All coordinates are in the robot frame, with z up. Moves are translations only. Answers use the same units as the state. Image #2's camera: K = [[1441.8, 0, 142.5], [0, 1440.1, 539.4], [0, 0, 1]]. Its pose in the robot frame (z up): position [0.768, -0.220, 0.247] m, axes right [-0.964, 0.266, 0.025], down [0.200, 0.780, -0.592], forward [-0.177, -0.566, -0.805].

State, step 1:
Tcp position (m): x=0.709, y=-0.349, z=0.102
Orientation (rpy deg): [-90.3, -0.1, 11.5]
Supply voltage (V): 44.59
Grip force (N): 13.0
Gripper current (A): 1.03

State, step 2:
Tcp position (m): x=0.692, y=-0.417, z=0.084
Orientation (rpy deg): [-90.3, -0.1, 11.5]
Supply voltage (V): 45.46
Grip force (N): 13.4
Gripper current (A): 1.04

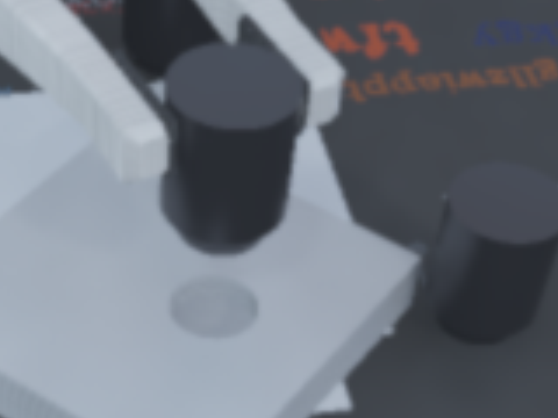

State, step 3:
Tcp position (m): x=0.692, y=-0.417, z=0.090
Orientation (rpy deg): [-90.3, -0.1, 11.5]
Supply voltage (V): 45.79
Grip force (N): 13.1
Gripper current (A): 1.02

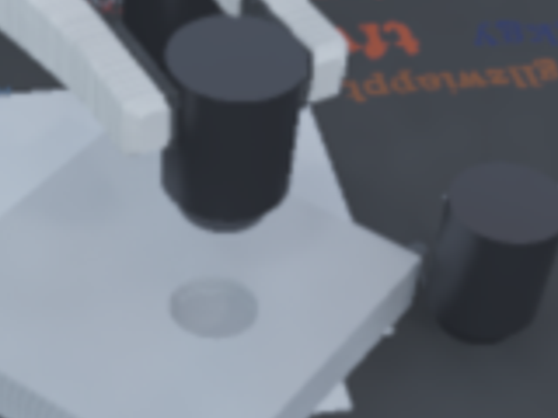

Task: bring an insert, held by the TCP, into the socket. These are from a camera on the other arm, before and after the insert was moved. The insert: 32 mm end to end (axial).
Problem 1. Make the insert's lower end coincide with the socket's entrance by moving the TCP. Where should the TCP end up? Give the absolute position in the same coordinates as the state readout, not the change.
x=0.692, y=-0.417, z=0.063
